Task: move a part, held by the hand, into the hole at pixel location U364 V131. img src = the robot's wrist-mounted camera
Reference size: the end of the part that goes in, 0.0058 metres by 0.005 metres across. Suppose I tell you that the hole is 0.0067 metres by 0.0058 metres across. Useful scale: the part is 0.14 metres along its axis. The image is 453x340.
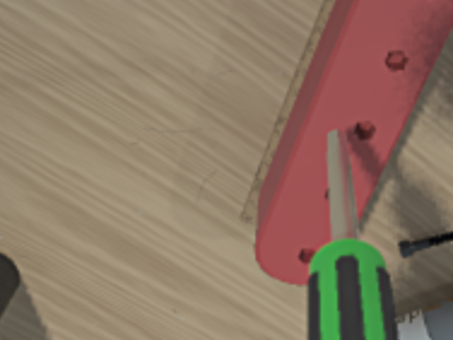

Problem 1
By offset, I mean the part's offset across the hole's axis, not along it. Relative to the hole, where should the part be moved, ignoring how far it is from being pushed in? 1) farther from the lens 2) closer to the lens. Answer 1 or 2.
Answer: 1

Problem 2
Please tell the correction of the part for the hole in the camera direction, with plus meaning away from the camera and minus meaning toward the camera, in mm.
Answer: +10.7 mm

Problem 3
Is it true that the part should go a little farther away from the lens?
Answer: Yes

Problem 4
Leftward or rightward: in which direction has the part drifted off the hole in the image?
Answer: Leftward
